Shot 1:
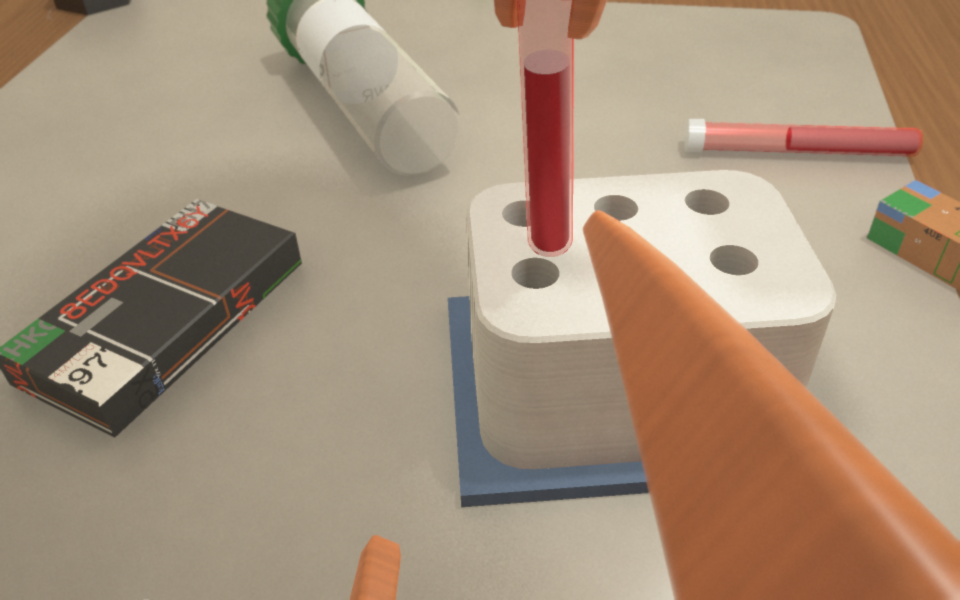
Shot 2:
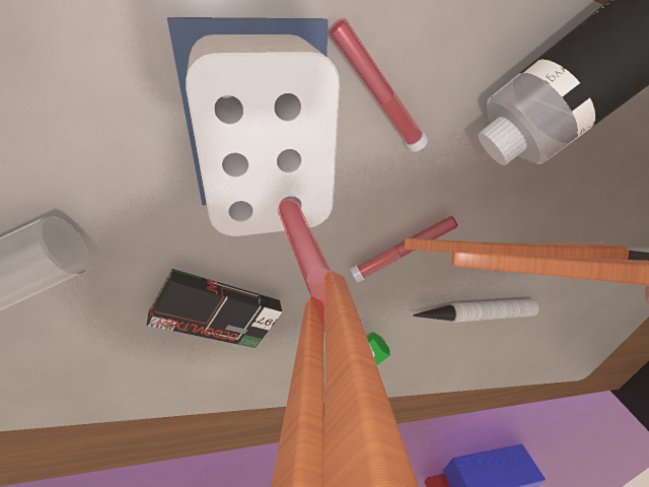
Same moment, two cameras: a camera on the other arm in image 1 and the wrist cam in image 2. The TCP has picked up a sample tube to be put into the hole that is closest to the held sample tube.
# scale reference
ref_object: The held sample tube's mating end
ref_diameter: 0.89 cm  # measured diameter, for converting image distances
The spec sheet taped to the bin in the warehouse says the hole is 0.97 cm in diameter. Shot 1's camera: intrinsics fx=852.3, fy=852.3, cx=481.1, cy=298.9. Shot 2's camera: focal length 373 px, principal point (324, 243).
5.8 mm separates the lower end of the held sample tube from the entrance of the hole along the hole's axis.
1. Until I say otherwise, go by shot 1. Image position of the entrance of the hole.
(535, 272)
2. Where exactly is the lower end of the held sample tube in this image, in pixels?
(550, 243)
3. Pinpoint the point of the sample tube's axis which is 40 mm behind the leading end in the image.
(546, 63)
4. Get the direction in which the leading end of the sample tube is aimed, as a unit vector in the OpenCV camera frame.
[0.07, 0.69, 0.72]
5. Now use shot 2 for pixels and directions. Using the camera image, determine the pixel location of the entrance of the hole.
(290, 206)
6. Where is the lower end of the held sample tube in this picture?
(287, 207)
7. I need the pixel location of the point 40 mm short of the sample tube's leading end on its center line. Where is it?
(317, 275)
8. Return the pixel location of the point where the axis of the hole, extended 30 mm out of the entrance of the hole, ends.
(305, 249)
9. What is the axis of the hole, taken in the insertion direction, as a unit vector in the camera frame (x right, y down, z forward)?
[-0.25, -0.58, 0.77]
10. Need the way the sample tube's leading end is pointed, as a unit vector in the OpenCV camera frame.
[-0.31, -0.62, 0.72]
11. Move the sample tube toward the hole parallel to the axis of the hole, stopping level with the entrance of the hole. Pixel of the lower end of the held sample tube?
(285, 200)
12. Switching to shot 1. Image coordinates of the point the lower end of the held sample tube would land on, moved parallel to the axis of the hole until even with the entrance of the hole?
(549, 265)
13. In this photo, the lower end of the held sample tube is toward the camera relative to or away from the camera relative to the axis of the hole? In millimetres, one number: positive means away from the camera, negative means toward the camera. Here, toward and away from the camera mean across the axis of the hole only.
2.4
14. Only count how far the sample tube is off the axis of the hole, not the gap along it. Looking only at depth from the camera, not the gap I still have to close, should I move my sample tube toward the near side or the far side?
Toward the near side.
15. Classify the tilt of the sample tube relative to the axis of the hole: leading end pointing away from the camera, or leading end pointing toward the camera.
Away
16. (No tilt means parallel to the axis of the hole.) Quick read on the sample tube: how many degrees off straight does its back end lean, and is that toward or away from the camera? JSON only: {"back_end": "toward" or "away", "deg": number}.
{"back_end": "toward", "deg": 4}
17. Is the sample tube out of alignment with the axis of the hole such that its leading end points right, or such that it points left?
Right
